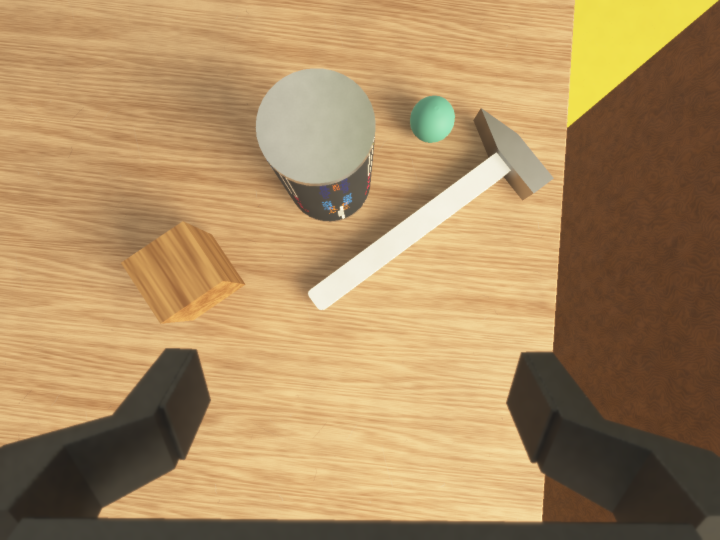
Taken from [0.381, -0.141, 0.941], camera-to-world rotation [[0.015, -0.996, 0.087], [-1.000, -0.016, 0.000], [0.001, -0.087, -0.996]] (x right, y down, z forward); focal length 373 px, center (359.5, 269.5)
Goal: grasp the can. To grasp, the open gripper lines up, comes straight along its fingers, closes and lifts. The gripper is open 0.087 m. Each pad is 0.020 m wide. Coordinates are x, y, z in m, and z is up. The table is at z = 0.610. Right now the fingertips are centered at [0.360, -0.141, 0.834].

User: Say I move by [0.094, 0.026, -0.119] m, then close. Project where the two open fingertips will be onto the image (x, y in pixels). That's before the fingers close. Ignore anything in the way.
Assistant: [250, 184] and [389, 185]

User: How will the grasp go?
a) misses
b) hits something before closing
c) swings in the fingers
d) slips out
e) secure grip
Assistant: d

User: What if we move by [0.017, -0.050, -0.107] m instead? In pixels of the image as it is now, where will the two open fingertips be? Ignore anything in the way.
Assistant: [370, 310] and [522, 311]

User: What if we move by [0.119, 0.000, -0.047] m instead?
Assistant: [263, 77] and [462, 79]
